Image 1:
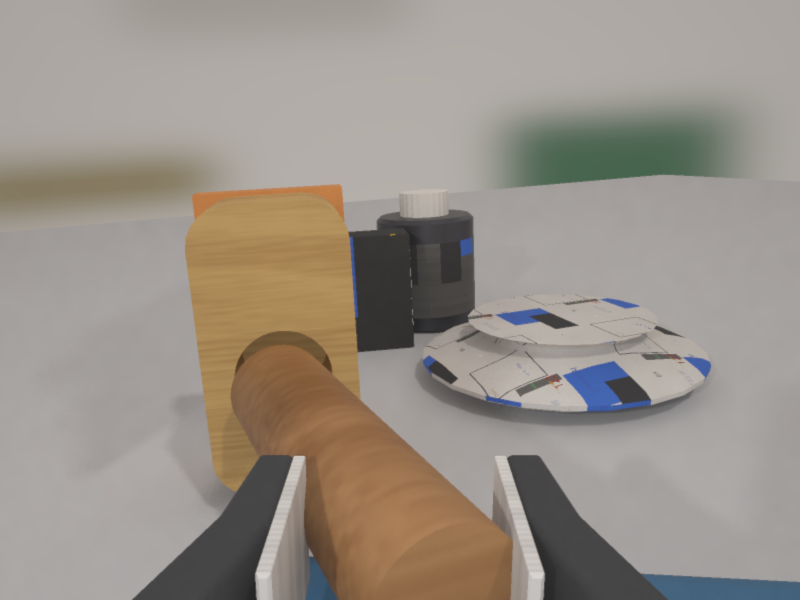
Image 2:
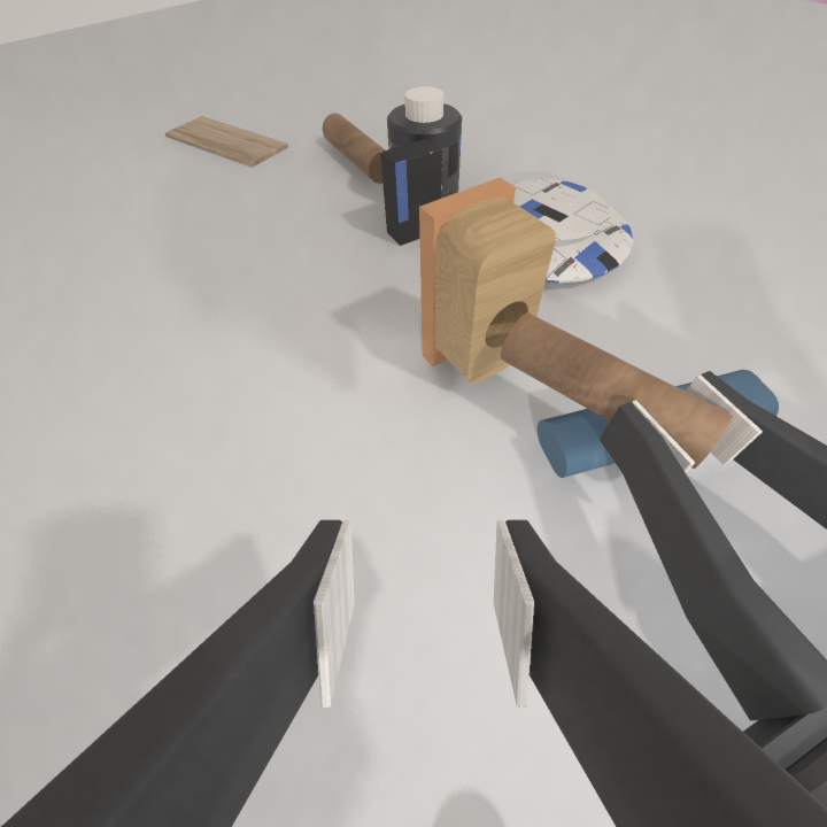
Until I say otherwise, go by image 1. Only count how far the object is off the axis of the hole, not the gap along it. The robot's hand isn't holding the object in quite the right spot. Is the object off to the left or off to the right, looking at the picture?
It's off to the left.
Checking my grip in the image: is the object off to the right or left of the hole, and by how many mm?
Left, 1.2 mm
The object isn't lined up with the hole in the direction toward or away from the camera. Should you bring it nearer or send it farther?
Nearer
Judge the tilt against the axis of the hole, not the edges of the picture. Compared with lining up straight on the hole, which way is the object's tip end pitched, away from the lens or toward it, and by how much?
Away from the lens, 2°
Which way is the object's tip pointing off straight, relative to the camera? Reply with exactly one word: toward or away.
away
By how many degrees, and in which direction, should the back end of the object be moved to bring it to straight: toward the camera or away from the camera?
2°, away from the camera
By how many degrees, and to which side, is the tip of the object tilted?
16° to the left
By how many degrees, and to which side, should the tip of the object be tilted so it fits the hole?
16° to the right
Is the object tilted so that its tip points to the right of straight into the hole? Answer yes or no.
no
